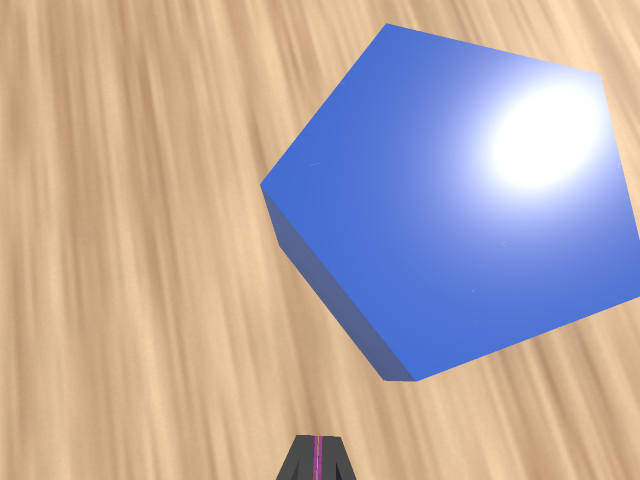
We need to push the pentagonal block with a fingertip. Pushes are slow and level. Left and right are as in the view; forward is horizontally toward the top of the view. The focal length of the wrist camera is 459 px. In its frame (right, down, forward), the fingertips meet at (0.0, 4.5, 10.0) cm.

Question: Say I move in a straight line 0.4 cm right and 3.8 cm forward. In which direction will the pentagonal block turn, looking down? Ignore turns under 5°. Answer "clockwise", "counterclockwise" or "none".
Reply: clockwise
